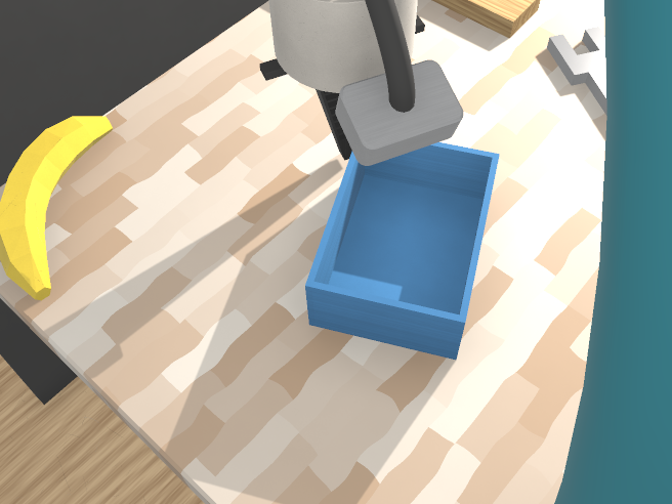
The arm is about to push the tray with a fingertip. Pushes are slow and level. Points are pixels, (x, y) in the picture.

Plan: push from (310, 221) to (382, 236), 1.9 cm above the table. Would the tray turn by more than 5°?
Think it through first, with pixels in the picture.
In the picture, it goes mostly right.
The center of mass is at (405, 243).
The push's line passes through the center of mass.
Pushing right, through the center of mass, slides it with almost no turn.
Answer: No.
